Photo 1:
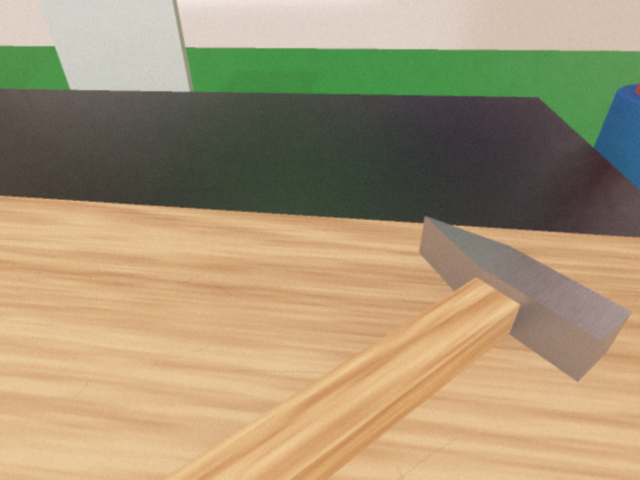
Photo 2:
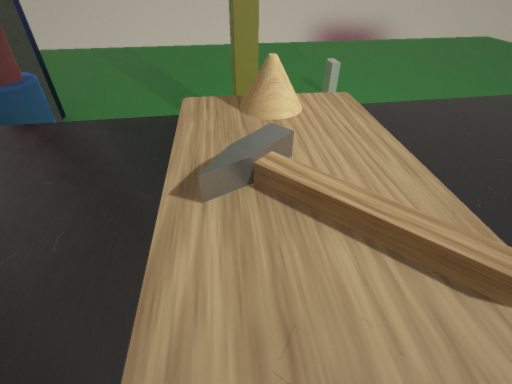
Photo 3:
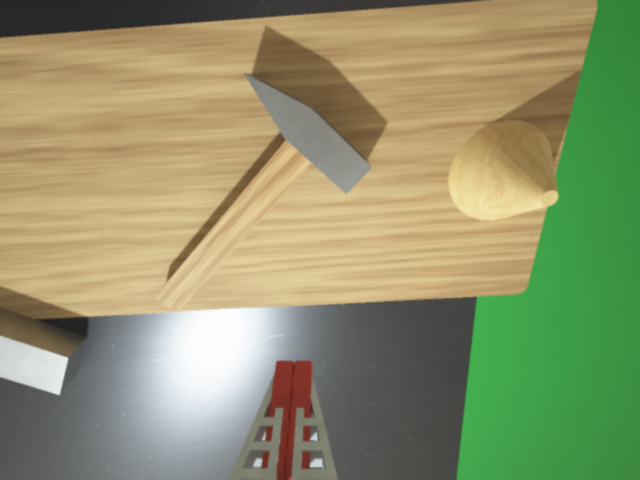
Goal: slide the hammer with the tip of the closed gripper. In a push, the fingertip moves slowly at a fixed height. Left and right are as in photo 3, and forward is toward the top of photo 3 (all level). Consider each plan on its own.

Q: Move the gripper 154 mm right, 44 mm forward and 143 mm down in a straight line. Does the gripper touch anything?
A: Yes

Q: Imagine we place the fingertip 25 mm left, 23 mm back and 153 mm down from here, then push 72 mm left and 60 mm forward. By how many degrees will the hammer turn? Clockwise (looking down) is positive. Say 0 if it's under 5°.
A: 38

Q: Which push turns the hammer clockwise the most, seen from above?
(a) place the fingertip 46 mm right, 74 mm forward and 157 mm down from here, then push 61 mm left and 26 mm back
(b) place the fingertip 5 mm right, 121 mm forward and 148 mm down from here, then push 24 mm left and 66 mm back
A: (a)
